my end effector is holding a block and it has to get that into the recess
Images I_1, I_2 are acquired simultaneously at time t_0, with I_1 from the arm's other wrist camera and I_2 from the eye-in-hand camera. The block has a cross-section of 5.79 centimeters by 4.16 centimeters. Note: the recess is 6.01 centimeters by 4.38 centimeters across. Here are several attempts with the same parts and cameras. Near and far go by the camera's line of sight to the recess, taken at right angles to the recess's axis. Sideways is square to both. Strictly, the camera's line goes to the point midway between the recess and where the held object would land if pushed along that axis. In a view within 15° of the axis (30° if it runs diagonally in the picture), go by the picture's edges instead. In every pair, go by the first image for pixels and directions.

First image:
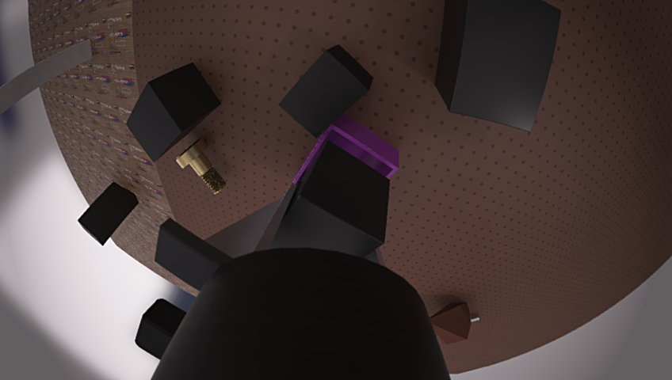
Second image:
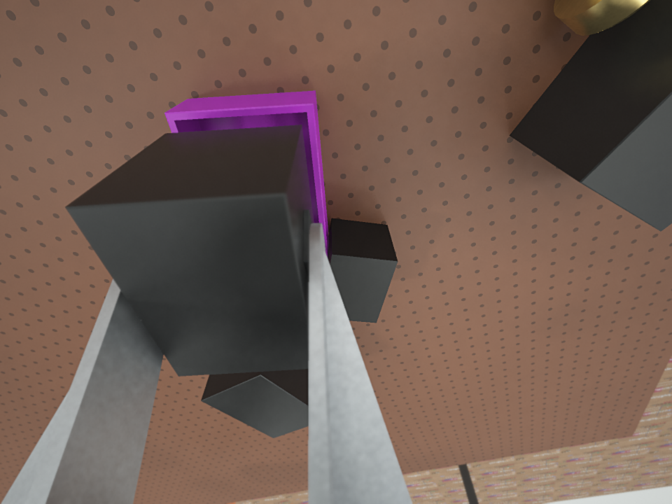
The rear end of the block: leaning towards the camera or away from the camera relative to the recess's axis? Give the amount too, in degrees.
0.0°

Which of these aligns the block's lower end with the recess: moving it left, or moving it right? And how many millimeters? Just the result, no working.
0.0 mm
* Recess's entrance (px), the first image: [337, 180]
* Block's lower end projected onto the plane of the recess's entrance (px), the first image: [337, 180]

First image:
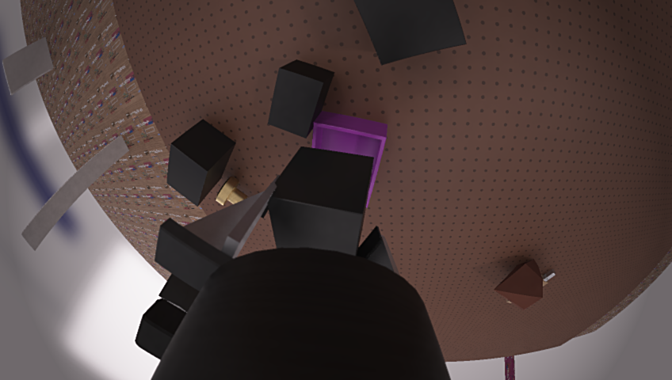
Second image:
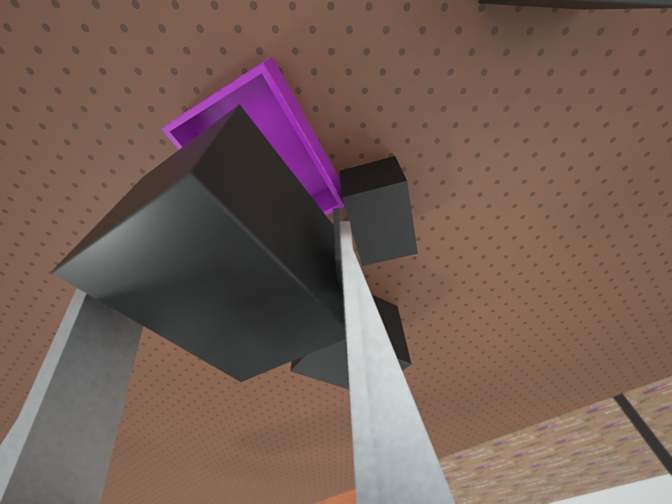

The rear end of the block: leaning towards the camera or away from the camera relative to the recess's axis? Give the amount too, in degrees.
Towards, 2.3°
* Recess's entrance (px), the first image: [343, 169]
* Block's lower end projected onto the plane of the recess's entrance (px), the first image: [343, 166]

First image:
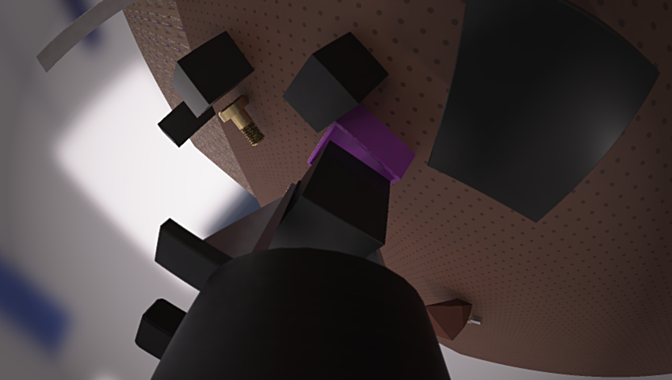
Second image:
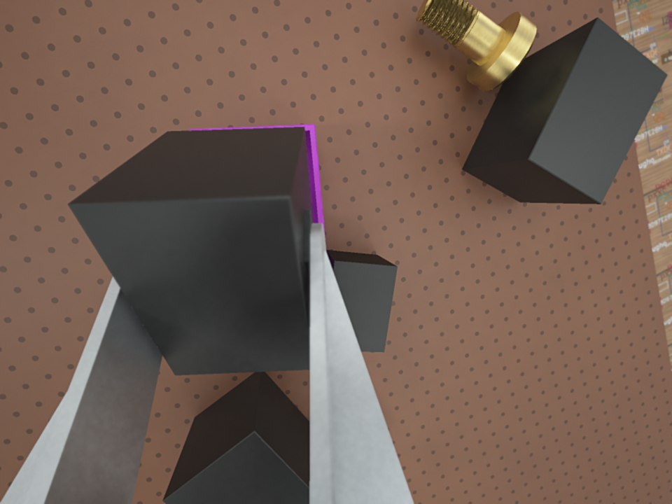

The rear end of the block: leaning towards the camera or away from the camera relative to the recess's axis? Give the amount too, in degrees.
Towards, 26.3°

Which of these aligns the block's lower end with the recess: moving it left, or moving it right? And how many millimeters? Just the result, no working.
Left, 2.6 mm
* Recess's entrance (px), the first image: [345, 169]
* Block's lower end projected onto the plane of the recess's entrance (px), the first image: [348, 172]

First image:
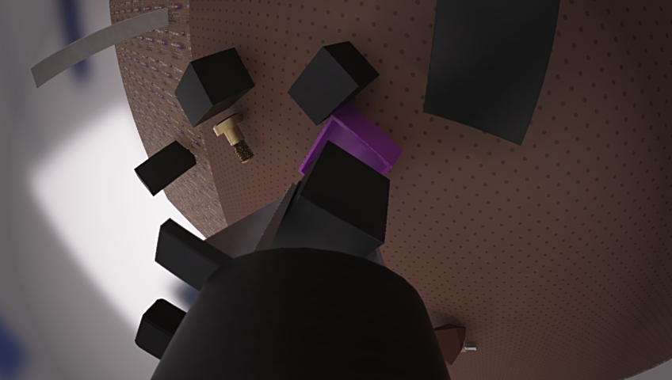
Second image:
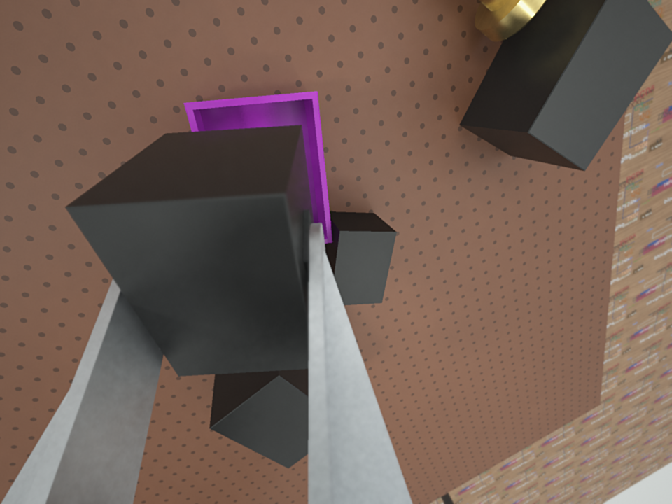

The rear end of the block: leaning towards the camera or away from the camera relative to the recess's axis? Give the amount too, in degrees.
Towards, 11.1°

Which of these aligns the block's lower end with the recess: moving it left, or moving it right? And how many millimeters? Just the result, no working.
Left, 7.5 mm
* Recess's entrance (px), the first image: [338, 169]
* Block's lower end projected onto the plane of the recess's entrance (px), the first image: [349, 173]
